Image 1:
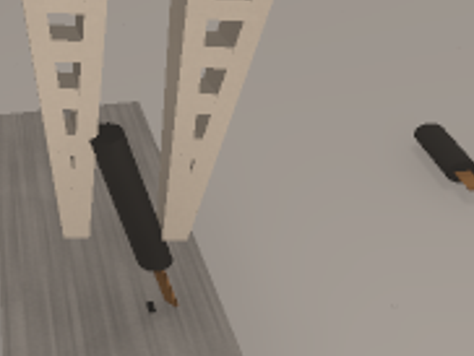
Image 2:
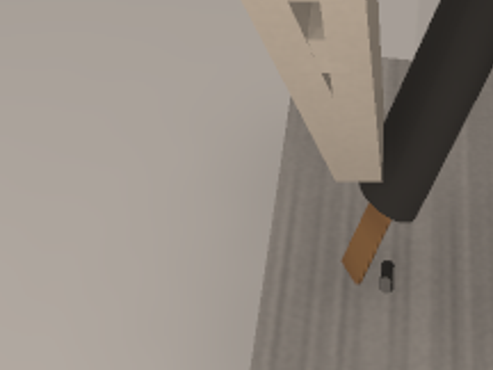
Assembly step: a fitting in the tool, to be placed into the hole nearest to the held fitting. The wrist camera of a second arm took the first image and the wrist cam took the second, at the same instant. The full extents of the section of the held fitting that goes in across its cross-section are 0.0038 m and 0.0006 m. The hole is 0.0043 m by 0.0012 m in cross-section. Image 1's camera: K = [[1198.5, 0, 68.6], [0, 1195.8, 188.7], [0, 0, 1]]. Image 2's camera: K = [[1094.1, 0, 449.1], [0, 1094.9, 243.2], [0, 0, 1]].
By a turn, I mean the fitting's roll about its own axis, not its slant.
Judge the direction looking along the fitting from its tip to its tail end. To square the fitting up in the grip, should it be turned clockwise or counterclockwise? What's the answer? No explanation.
counterclockwise
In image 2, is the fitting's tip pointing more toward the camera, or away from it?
away
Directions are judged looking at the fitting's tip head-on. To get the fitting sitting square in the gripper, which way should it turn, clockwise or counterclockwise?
counterclockwise
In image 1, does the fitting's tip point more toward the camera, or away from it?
away
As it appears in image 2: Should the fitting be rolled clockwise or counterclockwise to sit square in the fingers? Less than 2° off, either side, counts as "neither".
clockwise
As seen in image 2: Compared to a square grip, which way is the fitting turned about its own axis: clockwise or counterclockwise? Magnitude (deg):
counterclockwise, 32°
